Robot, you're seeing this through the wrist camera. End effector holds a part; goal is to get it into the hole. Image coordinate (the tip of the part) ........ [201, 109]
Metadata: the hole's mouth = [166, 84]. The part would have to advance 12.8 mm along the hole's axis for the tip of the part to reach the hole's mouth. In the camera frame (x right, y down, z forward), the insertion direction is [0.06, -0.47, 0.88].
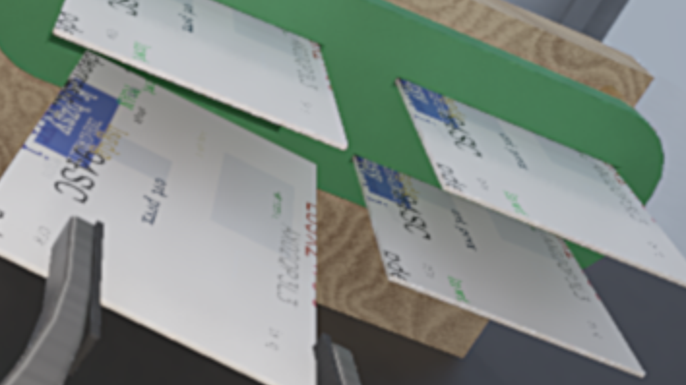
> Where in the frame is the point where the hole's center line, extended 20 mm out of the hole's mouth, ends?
[163, 119]
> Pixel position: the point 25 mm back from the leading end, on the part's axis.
[188, 154]
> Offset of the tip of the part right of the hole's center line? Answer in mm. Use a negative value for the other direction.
7.8
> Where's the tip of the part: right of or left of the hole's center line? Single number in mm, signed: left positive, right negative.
-7.8
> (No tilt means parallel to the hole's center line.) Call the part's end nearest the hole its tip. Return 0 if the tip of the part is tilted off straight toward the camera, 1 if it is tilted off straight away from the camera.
1
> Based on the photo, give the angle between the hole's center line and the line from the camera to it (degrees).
20.9
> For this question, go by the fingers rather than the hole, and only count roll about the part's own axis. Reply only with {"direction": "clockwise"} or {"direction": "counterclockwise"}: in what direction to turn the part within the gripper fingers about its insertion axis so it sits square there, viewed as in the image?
{"direction": "clockwise"}
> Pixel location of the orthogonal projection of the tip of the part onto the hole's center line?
[164, 106]
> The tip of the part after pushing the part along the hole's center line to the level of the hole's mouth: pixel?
[201, 87]
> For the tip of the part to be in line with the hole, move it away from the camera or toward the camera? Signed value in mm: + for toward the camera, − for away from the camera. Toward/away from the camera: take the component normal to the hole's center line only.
0.4
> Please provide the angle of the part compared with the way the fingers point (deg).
9.6
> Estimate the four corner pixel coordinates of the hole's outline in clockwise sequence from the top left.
[52, 34], [280, 125], [276, 133], [49, 42]
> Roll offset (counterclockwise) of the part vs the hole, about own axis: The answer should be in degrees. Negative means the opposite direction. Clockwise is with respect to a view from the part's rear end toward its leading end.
-2.9
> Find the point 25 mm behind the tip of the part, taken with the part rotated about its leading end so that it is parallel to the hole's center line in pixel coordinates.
[201, 159]
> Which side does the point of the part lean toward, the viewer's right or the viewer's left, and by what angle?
The viewer's right, 5.7°
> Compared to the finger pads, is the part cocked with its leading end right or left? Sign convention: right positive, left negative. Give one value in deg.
9.4
